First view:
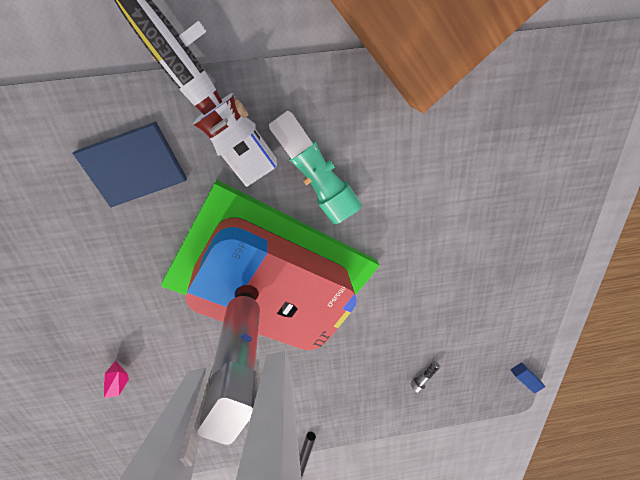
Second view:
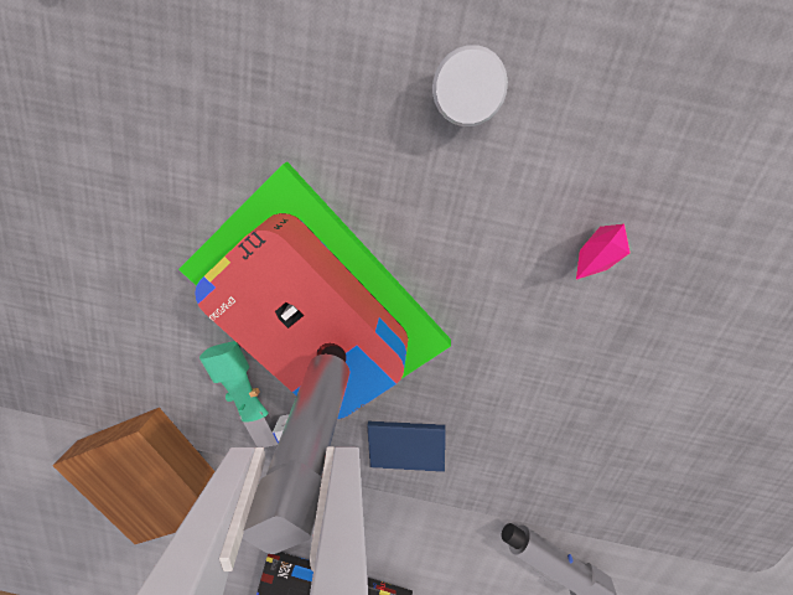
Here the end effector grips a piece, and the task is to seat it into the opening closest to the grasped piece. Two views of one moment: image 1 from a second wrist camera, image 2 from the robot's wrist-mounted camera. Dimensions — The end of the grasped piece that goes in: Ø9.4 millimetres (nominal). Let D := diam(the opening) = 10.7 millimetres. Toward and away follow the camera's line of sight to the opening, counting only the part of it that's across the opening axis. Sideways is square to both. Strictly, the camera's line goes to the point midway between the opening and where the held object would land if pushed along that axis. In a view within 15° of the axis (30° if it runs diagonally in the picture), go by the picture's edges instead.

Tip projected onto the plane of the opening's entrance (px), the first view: (244, 298)
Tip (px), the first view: (244, 300)
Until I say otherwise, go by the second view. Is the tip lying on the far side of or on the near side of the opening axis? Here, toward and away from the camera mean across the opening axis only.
Near side
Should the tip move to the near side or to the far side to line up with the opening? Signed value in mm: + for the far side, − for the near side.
2.2
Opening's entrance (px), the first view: (246, 294)
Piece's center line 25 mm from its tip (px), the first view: (239, 334)
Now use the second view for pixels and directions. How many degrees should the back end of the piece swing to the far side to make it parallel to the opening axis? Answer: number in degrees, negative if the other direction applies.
-8
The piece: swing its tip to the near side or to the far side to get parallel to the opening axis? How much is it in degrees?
Far side, 8°
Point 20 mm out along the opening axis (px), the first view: (244, 324)
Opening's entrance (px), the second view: (331, 355)
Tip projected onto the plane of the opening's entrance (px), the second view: (335, 352)
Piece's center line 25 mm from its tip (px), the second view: (316, 407)
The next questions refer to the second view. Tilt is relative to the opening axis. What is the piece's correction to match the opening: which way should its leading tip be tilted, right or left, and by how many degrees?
Right, 3 degrees
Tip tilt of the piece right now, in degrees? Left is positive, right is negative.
+3°
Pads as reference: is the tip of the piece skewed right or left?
Right
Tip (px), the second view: (334, 355)
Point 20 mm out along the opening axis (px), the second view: (317, 389)
